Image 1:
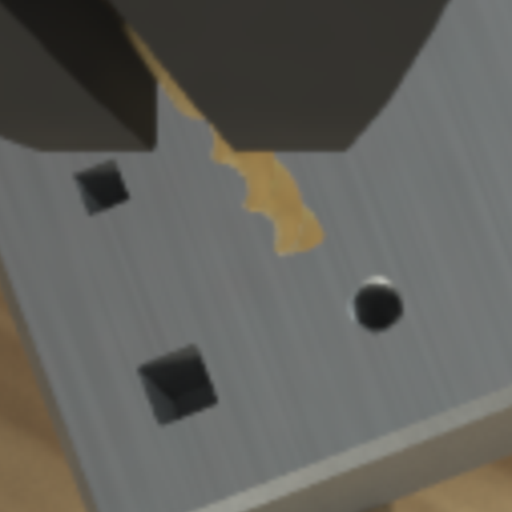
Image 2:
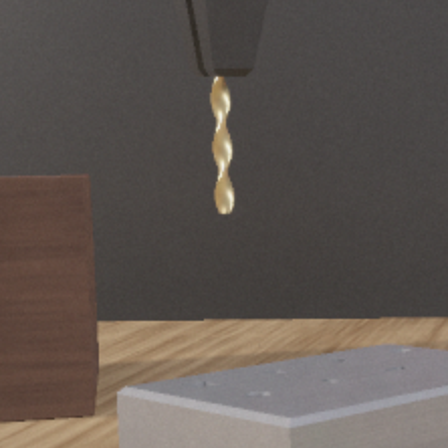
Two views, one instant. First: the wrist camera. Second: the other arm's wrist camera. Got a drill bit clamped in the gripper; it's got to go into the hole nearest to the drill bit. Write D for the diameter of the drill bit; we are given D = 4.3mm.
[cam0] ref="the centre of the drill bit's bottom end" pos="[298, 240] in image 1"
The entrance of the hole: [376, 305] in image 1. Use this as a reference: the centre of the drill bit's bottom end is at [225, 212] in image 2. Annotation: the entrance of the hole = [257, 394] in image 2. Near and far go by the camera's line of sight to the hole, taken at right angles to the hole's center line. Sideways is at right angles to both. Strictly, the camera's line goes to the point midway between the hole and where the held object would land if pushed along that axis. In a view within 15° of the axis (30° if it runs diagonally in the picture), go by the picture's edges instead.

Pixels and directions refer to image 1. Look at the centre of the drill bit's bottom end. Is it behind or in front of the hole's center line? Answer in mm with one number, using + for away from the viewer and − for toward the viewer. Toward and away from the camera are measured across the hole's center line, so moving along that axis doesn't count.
-5.2

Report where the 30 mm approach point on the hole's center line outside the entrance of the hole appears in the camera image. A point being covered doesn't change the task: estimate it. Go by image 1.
[325, 214]

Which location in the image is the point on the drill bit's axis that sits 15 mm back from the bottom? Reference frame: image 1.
[260, 180]

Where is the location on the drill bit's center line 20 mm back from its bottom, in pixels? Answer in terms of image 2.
[221, 123]

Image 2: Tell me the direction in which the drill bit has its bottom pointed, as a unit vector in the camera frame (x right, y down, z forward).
[0.02, 1.00, 0.09]

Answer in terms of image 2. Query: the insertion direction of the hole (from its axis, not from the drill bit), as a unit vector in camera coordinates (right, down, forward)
[0.02, 1.00, 0.09]

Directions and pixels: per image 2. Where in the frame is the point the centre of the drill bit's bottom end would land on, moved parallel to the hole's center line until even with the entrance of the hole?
[232, 397]

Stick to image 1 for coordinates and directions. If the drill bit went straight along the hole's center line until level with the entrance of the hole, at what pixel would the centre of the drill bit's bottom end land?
[376, 362]
